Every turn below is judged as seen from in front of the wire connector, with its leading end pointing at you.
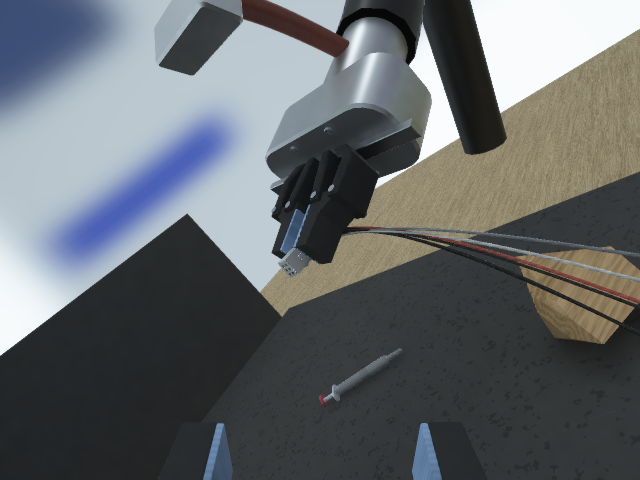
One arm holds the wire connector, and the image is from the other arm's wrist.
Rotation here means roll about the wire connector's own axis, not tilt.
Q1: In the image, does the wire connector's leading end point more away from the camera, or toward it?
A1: toward
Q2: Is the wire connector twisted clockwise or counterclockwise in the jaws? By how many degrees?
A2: 8.9° counterclockwise
